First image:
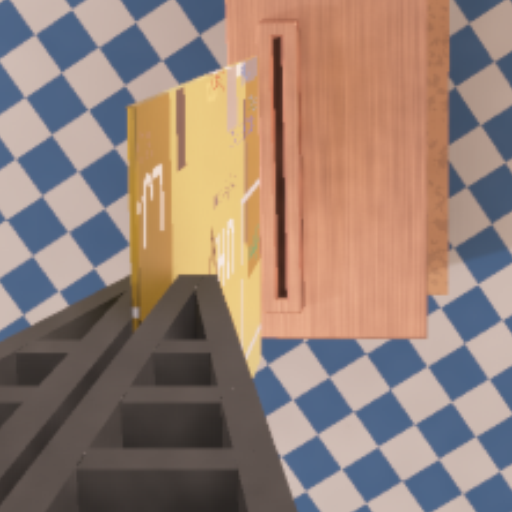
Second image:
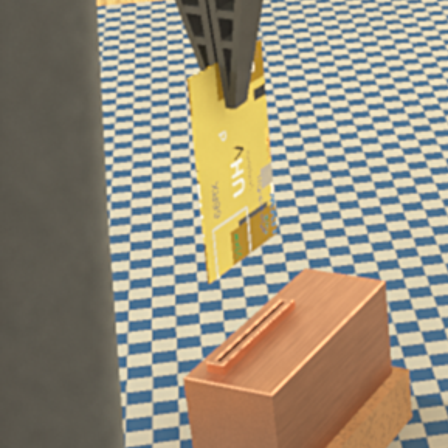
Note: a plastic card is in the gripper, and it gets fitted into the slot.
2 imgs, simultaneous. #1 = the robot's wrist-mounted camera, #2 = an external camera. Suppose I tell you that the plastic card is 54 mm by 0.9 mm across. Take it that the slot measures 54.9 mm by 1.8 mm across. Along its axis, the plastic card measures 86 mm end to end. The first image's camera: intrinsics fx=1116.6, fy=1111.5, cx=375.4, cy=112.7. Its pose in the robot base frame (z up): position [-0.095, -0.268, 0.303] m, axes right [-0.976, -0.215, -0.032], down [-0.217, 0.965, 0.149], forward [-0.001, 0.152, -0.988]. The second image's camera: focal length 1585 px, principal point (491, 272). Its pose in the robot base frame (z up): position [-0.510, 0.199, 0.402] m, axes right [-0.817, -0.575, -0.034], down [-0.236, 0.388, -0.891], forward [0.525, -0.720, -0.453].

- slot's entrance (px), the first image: (279, 171)
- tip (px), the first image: (257, 209)
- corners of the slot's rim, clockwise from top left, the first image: (272, 40), (281, 40), (286, 297), (277, 297)
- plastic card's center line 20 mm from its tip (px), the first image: (239, 234)
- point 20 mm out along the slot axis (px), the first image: (266, 192)
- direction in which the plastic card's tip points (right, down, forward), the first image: [0.03, -0.11, 0.99]
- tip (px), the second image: (243, 258)
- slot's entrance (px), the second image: (251, 329)
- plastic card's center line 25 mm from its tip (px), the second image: (238, 202)
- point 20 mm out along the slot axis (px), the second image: (246, 287)
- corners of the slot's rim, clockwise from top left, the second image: (216, 358), (280, 300), (284, 301), (220, 359)
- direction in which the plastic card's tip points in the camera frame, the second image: [0.02, 0.91, 0.42]
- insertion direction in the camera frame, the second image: [0.03, 0.89, 0.45]
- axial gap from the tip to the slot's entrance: 33.7 mm
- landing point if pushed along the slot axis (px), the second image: (251, 329)
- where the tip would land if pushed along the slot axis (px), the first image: (279, 171)
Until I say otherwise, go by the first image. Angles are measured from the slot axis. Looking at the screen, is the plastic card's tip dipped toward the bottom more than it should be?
Yes
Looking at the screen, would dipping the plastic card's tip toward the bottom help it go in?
No
